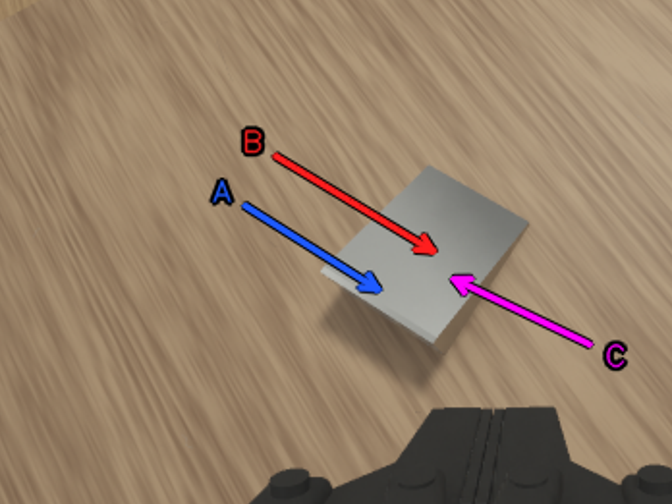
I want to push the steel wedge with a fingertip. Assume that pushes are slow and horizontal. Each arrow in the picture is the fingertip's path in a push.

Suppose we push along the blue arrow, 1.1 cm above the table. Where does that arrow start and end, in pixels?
From (245, 205) to (377, 289)

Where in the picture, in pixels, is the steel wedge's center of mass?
(421, 267)

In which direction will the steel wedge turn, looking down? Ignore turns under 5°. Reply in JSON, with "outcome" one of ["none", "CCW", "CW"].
{"outcome": "CCW"}
